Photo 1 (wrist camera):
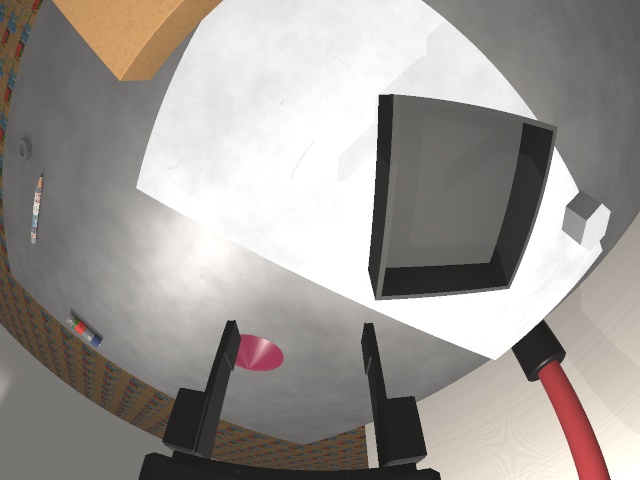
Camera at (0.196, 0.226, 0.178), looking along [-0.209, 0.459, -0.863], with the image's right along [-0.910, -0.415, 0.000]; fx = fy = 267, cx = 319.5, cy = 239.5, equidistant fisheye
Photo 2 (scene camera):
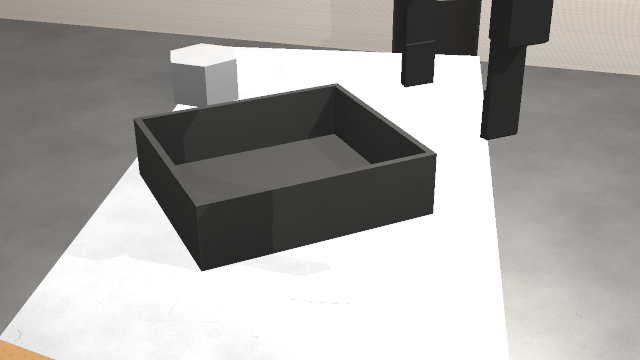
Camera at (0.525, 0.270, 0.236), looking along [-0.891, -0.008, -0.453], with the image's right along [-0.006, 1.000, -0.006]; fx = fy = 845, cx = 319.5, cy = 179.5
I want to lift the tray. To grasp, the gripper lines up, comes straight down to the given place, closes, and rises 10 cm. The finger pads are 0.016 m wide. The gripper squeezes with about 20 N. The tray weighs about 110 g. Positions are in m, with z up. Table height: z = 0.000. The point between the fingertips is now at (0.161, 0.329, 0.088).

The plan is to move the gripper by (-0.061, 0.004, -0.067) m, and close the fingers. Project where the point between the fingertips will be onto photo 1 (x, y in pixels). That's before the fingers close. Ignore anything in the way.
(374, 290)

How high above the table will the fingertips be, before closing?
0.021 m

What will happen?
A finger hits the tray on the way in.
